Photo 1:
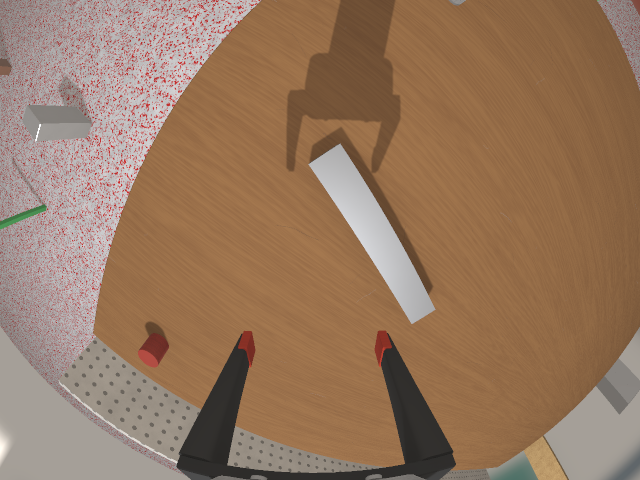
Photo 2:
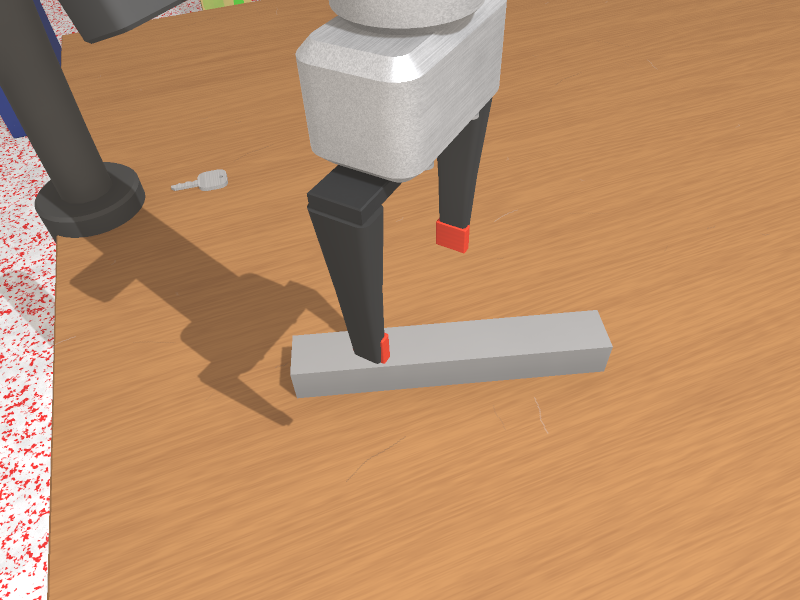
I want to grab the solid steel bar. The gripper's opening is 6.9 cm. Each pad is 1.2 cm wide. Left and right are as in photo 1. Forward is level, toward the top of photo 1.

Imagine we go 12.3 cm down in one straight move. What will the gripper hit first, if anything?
Nothing
